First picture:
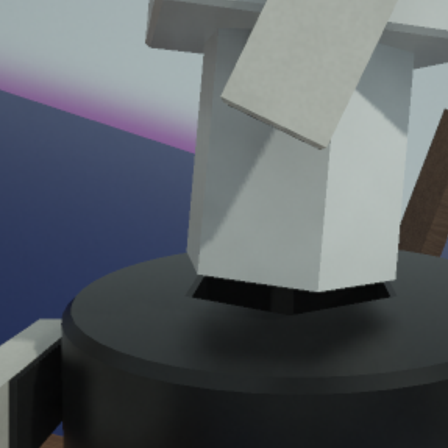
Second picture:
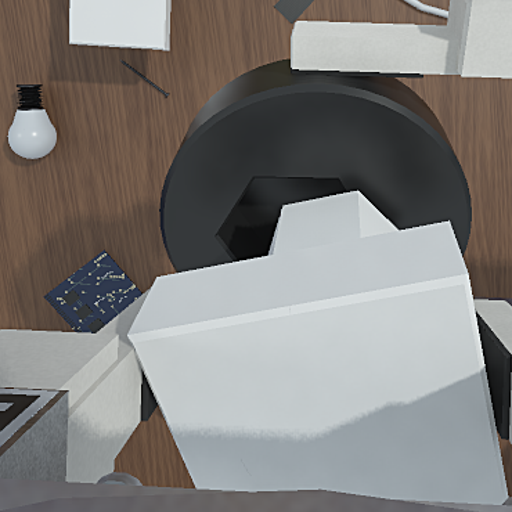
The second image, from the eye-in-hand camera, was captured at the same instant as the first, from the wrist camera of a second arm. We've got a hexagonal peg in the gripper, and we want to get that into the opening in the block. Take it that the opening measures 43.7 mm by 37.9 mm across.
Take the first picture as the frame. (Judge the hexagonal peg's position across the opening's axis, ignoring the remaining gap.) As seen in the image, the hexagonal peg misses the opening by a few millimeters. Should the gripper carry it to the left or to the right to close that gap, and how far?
To the right, 1 mm
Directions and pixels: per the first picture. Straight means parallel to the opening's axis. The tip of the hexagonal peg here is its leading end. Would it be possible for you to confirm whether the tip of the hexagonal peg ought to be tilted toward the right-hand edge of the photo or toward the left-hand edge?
It ought to be tilted toward the right-hand edge.
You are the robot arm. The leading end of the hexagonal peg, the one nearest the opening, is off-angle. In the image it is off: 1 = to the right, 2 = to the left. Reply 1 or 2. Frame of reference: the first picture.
2
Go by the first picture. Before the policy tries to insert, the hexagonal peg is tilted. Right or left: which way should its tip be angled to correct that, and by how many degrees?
Right, 4.9 degrees
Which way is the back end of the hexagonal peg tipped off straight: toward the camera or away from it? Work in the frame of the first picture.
The back end is tipped away from the camera.
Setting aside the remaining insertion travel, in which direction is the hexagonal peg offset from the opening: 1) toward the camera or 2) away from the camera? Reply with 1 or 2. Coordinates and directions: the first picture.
1
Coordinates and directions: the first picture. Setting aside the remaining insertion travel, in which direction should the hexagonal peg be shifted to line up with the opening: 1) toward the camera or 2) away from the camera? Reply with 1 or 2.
2
